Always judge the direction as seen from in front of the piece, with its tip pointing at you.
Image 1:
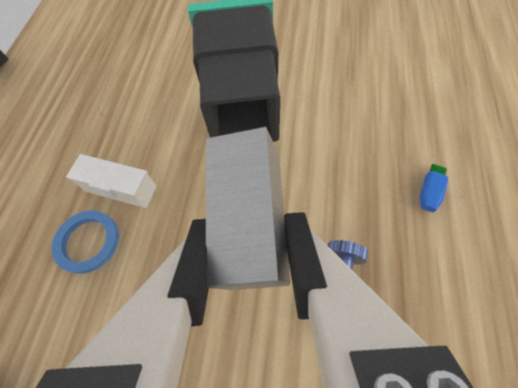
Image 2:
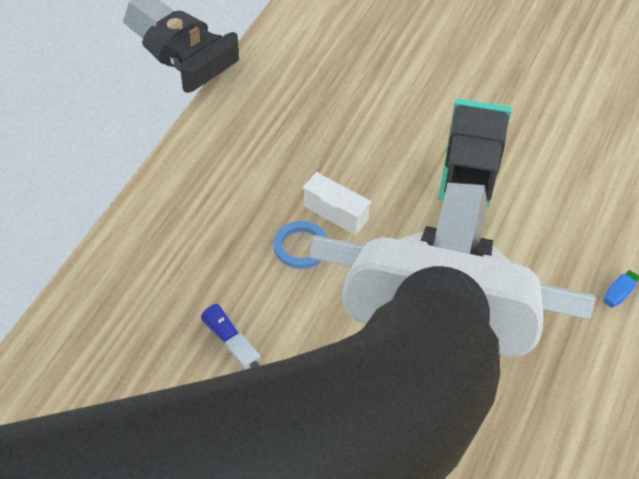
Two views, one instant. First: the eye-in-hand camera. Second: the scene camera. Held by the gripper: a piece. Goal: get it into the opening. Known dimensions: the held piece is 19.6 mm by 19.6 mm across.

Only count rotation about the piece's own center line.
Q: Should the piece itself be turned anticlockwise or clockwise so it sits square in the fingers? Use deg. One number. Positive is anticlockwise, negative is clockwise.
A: 13.0

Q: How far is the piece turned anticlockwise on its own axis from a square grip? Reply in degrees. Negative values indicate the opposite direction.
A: -13.0

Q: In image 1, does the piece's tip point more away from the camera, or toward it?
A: Away

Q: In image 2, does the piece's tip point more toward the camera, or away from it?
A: Away
